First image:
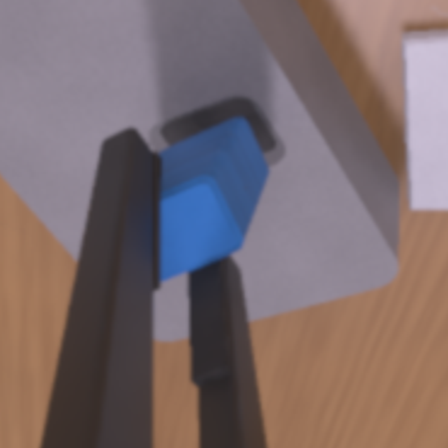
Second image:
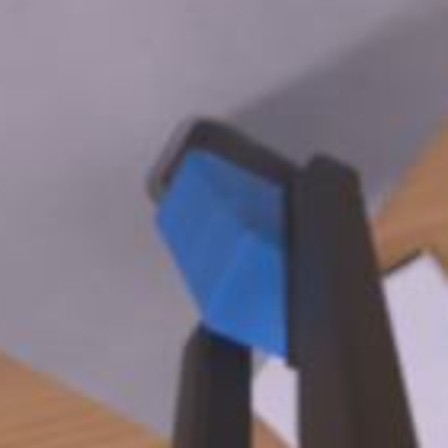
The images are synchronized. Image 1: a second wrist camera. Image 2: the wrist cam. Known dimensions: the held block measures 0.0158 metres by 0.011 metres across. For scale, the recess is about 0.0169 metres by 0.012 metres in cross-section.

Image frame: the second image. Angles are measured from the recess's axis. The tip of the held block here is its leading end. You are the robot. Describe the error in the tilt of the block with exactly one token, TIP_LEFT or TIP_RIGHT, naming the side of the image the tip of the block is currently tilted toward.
TIP_LEFT

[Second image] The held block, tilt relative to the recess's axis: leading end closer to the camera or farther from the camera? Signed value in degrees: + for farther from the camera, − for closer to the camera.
+22

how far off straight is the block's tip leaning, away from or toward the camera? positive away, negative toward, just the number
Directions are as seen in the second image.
+22°

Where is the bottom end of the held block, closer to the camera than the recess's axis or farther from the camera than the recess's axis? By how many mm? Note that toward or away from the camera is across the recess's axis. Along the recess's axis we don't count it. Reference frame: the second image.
0.3 mm farther

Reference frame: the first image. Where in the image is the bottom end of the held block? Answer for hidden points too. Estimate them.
[214, 163]

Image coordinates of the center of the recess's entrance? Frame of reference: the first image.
[216, 144]

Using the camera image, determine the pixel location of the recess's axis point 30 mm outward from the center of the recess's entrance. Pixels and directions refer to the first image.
[189, 281]

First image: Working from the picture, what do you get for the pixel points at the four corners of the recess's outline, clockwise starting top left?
[153, 134], [244, 100], [279, 154], [190, 184]

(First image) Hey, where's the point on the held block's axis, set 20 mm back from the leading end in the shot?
[193, 200]

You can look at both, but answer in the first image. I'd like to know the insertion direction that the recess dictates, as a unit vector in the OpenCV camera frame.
[0.14, -0.72, 0.68]

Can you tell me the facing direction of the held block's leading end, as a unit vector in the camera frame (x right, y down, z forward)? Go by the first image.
[0.17, -0.34, 0.93]

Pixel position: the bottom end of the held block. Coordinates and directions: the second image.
[226, 210]

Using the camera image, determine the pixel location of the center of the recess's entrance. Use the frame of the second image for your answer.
[234, 190]

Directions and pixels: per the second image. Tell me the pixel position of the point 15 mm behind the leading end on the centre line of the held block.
[252, 247]

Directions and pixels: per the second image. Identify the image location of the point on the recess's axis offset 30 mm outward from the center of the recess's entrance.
[184, 333]

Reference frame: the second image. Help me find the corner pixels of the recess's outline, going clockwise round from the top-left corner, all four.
[196, 119], [317, 189], [270, 257], [153, 191]

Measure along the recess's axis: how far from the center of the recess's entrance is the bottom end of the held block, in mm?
4.3 mm

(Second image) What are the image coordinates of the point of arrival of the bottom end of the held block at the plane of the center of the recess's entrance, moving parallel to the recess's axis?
[233, 192]

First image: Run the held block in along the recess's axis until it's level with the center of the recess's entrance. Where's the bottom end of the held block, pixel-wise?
[217, 145]
